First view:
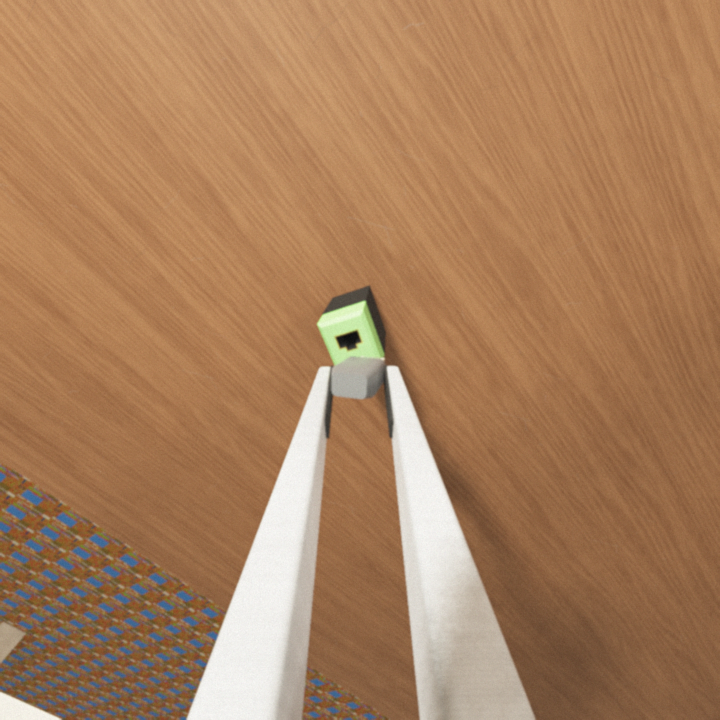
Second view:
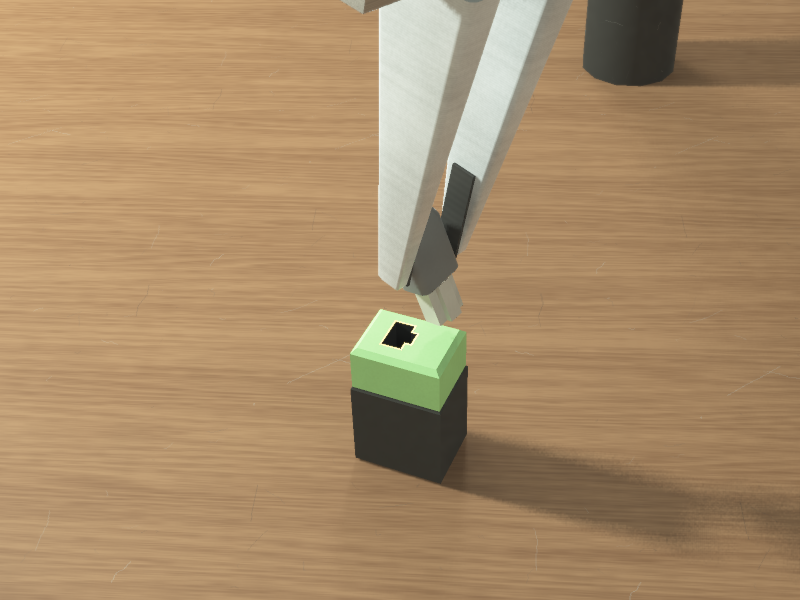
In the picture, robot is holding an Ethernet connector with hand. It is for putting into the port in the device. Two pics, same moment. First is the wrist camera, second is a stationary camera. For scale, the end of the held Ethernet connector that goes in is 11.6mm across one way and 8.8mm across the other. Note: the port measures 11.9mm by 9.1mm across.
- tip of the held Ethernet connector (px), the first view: (372,363)
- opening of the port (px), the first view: (348,339)
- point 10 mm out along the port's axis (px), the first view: (346,347)
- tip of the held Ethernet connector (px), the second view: (445,313)
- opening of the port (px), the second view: (398,335)
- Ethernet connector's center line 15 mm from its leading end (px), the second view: (431,277)
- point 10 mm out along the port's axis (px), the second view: (397,311)
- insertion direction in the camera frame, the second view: [0.03, 0.77, 0.64]
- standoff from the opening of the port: 6.7 mm
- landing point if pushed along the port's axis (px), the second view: (445,329)
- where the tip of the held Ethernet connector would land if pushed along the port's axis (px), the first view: (373,357)

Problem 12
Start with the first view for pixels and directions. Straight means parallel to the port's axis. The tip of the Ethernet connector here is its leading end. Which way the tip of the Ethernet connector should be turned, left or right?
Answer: It should be turned to the left.

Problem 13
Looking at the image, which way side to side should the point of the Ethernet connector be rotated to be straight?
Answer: Left

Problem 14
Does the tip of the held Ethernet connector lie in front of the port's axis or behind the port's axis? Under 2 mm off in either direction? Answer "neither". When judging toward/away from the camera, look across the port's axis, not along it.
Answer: behind

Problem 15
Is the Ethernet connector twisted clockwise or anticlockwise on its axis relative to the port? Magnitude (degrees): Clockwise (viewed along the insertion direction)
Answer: clockwise, 20°

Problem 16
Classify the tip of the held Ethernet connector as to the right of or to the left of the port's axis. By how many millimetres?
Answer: right, 14.0 mm

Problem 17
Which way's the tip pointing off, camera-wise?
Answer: Away from the camera.

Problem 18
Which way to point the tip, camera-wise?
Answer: Toward the camera.
